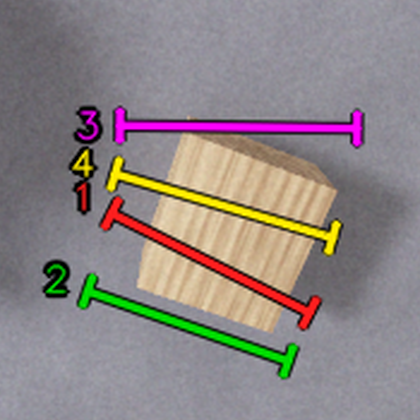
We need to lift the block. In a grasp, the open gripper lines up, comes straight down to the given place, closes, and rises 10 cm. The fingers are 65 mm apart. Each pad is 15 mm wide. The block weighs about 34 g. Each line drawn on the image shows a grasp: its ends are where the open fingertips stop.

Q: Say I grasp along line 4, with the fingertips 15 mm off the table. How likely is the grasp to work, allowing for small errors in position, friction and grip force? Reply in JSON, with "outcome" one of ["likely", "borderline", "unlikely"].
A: {"outcome": "likely"}
